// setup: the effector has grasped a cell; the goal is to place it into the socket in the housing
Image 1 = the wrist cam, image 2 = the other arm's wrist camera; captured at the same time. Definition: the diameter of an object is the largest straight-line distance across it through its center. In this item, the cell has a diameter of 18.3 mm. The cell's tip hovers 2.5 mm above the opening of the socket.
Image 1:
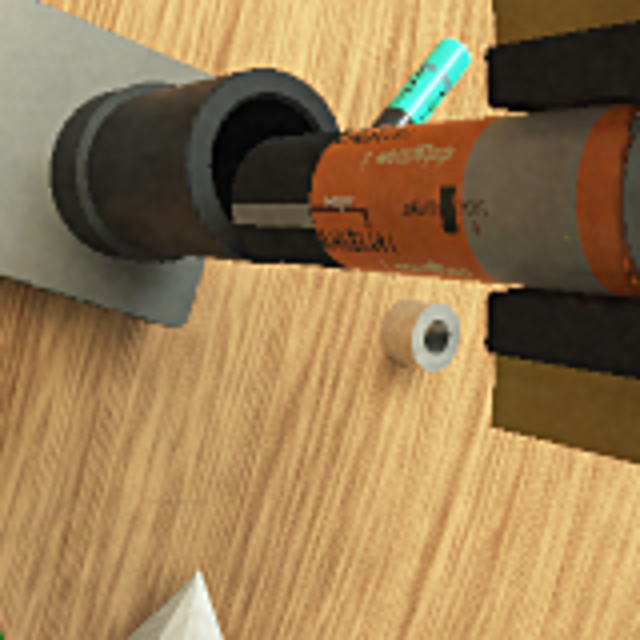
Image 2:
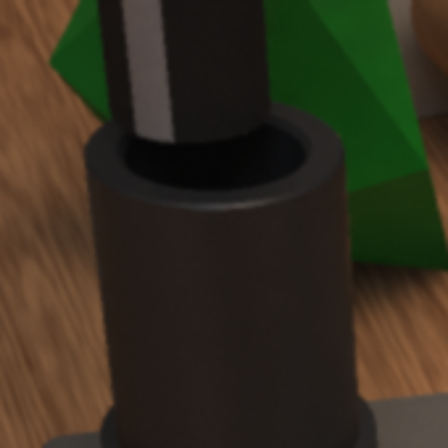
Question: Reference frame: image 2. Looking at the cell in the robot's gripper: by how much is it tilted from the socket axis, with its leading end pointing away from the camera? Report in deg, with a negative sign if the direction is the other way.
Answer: 0.0
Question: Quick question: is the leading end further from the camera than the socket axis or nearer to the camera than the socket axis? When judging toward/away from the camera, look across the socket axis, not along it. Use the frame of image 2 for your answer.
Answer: Further
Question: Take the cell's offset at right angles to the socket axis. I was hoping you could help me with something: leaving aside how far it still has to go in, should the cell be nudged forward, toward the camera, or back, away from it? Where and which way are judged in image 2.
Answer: forward
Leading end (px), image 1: (282, 200)
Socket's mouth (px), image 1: (272, 165)
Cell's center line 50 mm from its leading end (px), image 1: (550, 200)
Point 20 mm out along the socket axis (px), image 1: (357, 160)
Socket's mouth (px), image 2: (214, 148)
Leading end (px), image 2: (190, 111)
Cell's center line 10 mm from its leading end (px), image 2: (183, 27)
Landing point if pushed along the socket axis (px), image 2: (192, 131)
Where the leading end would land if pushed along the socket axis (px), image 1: (272, 200)
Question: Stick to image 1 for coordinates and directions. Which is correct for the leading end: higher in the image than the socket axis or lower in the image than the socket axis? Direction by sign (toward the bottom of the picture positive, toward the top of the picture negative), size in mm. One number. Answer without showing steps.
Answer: 5.1
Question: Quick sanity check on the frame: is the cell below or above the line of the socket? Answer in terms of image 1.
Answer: Below
